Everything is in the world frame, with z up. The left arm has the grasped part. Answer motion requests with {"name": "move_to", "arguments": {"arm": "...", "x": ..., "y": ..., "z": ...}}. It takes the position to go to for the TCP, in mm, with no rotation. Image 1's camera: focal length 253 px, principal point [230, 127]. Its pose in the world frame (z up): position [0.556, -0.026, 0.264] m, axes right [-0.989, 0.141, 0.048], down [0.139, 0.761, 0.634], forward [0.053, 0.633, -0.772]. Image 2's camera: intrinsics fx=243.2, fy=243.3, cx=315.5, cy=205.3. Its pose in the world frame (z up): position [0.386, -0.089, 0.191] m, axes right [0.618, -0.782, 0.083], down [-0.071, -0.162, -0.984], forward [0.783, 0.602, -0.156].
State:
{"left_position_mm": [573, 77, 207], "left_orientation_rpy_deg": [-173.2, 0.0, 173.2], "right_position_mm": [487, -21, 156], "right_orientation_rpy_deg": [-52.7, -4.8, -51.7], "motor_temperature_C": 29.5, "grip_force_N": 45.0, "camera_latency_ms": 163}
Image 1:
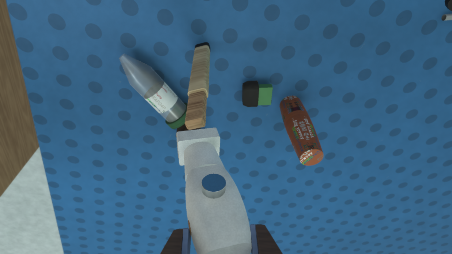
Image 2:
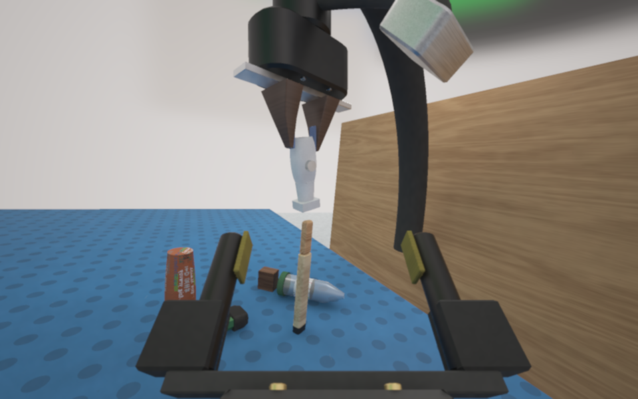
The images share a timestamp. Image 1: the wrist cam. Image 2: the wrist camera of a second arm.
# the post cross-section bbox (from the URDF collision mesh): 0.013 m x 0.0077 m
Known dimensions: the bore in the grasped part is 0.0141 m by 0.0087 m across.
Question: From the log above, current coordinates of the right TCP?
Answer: [487, -21, 156]
